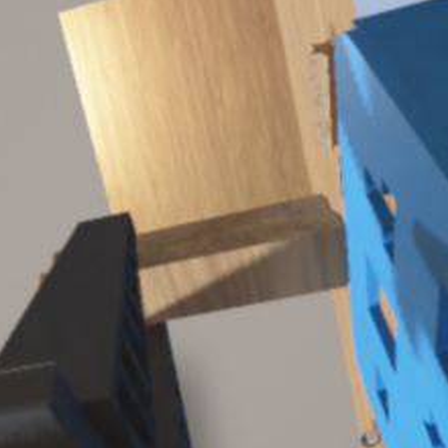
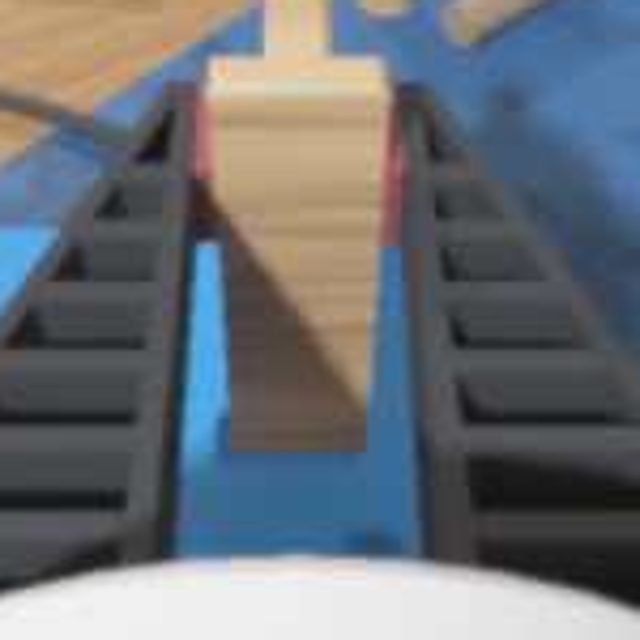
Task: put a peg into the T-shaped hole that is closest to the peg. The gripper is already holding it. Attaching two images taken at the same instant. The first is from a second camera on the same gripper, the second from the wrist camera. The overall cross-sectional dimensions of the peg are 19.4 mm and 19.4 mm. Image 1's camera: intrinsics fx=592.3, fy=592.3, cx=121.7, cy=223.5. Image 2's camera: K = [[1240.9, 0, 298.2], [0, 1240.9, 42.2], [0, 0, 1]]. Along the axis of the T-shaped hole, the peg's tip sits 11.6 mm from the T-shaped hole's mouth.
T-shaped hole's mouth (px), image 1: [378, 205]
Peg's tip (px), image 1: [337, 229]
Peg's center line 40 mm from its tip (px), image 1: [173, 263]
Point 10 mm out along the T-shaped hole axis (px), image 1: [337, 214]
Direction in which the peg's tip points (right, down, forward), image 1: [0.96, -0.21, -0.19]
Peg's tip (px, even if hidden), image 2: [298, 397]
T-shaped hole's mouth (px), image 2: [286, 400]
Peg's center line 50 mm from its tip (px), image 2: [298, 167]
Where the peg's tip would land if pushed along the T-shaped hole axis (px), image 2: [298, 439]
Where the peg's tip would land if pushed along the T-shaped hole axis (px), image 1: [388, 218]
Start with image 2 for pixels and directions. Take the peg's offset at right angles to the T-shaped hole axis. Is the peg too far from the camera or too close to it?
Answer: Too close to the camera, by 7.0 mm.
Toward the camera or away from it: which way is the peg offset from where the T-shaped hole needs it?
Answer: Toward
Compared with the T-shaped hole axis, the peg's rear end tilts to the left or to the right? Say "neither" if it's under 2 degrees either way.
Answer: neither
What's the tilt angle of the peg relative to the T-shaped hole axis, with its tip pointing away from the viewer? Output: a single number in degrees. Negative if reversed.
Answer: 0
